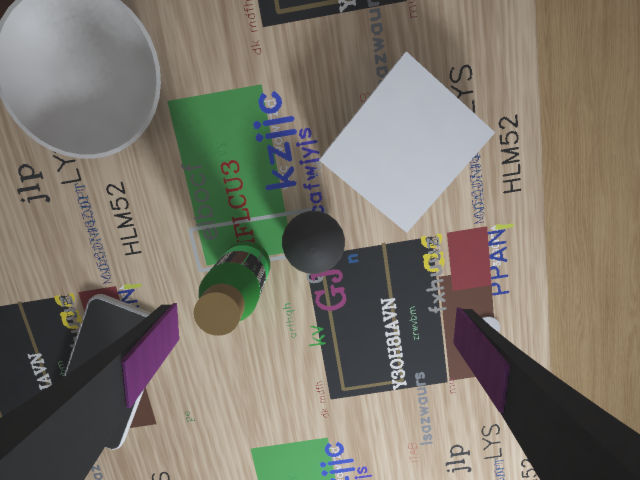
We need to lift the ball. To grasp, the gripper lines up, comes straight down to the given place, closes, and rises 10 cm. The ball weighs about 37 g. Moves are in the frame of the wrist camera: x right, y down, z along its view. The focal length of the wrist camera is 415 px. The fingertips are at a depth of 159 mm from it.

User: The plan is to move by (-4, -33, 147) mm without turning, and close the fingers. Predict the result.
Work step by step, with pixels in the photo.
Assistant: Open fingertips: (241, 237) and (384, 240)
Their height above the table: 41 mm
Way in: clear.
The fingers overlap it by 8 mm from their tips.
They meet a corner or a slope.
That's too steep for friction to hold.
Answer: It slips out of the fingers as they lift.

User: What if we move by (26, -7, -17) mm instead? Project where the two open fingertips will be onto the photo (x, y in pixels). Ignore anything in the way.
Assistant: (236, 310) and (545, 314)

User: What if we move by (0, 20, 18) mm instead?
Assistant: (192, 359) and (441, 362)

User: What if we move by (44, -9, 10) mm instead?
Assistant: (294, 293) and (553, 297)

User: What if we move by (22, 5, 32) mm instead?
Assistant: (249, 317) and (479, 321)

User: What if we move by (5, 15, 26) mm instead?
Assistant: (210, 344) and (448, 348)

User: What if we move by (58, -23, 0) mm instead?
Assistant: (329, 261) and (605, 265)

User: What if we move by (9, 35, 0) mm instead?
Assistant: (200, 412) and (476, 416)

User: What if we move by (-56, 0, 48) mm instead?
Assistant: (98, 302) and (310, 305)
